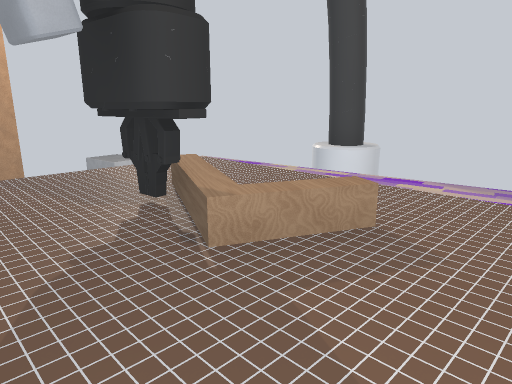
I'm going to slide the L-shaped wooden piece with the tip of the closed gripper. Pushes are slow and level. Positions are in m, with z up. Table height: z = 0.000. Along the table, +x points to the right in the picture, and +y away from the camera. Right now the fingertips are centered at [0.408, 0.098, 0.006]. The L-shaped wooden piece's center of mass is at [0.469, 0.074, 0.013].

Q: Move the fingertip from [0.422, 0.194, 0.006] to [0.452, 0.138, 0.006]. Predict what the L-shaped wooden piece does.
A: It slides along with almost no turn.
